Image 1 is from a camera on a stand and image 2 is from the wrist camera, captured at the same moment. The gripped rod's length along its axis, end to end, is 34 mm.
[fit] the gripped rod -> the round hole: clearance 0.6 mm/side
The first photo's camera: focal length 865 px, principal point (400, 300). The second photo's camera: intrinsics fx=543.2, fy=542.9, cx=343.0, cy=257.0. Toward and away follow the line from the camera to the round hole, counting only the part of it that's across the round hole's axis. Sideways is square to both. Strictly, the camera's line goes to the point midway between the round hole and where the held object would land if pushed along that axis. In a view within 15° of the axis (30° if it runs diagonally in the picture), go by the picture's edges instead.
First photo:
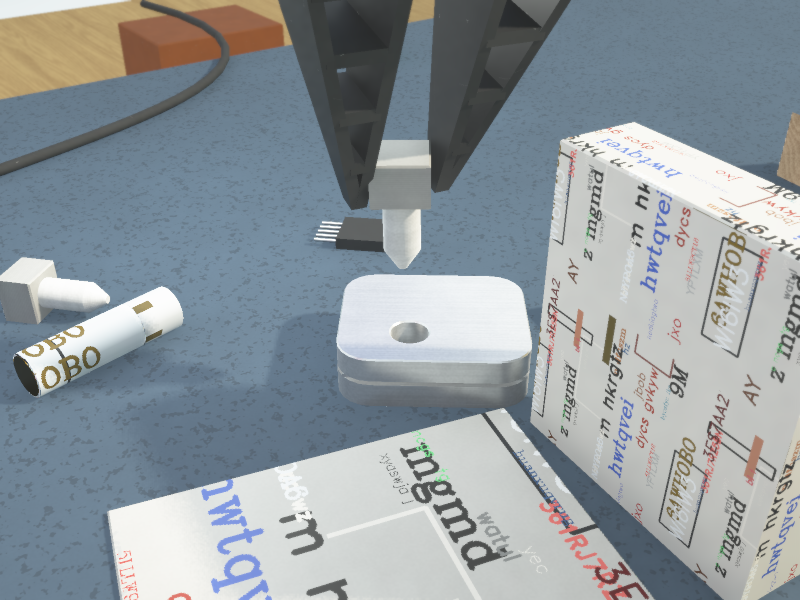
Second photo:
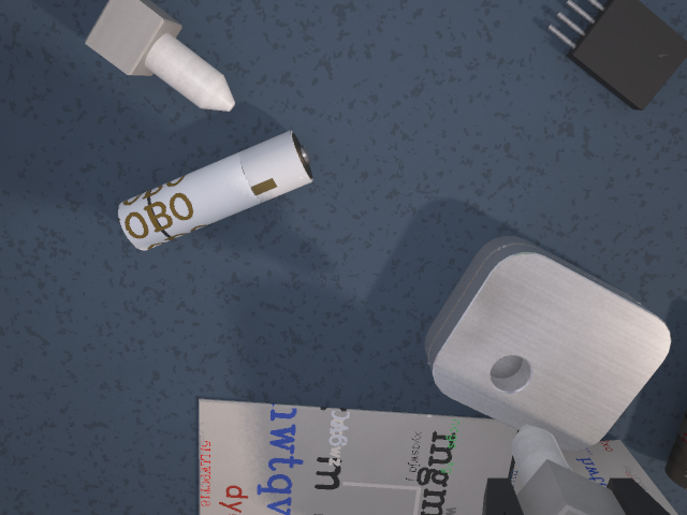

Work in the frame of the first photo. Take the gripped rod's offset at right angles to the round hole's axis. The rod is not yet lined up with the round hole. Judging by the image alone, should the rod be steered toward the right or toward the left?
Toward the right

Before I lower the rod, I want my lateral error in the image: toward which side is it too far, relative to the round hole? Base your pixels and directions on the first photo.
The left.

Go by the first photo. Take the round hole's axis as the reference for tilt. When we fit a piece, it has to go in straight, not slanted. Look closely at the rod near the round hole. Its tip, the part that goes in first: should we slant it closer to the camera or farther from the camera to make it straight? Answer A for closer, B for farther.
A

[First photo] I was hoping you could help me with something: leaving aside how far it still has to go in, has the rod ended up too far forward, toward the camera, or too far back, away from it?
forward

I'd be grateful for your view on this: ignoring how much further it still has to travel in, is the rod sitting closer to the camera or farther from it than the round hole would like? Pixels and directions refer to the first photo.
closer

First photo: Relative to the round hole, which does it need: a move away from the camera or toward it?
away
